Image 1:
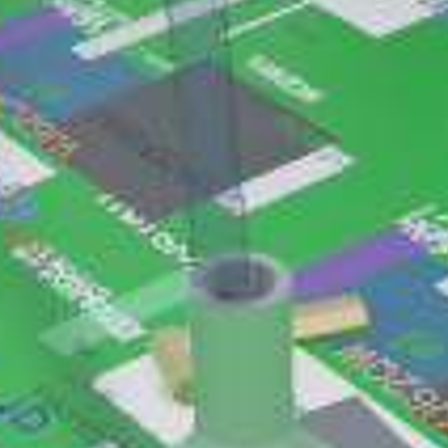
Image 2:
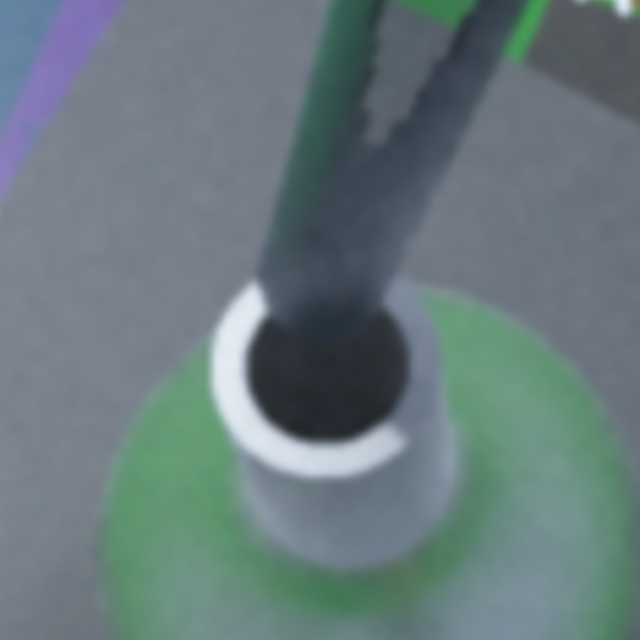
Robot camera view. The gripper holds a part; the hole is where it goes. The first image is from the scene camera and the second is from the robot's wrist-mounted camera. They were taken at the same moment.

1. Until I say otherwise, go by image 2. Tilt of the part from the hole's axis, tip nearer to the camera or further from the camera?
Further
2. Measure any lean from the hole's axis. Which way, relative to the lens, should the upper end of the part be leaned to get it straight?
Away from the lens
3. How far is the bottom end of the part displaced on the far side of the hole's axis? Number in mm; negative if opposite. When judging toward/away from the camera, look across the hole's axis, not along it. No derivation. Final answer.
6
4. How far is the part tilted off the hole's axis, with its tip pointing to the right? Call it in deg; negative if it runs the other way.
-6.5
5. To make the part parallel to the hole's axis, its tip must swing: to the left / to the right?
Right
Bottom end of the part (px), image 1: [222, 279]
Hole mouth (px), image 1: [239, 280]
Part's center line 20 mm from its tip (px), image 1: [212, 173]
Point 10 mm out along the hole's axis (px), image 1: [238, 234]
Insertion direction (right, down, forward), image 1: [0.10, 0.82, 0.56]
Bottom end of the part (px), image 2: [321, 277]
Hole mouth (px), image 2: [326, 365]
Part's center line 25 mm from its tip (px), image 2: [347, 209]
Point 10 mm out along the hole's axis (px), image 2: [317, 326]
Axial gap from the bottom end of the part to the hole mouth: 4 mm
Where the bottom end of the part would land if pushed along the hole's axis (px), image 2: [325, 294]
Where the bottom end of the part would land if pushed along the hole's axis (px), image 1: [223, 298]
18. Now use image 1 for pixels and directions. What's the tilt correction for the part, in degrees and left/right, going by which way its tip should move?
3.1° left
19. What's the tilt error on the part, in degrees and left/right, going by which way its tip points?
3.1° right
